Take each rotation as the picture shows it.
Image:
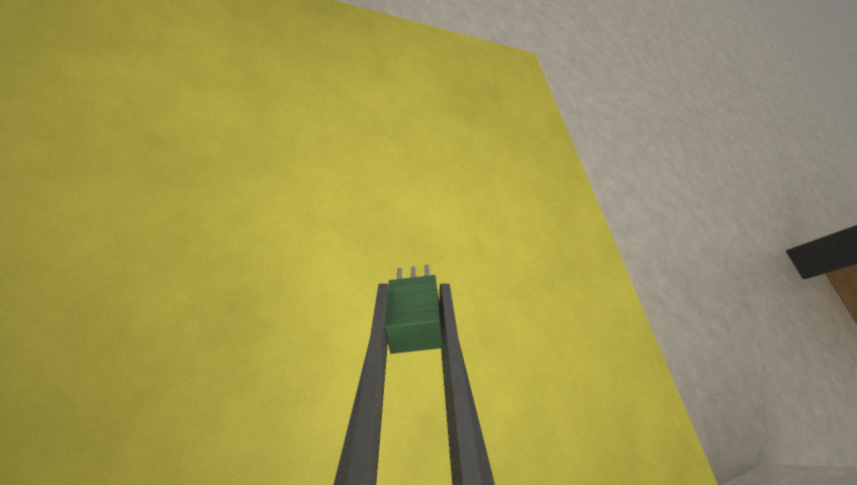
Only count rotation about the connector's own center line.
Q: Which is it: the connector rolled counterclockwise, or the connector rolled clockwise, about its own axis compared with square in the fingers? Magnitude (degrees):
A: 8° counterclockwise
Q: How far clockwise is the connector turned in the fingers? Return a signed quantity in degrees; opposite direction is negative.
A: -8
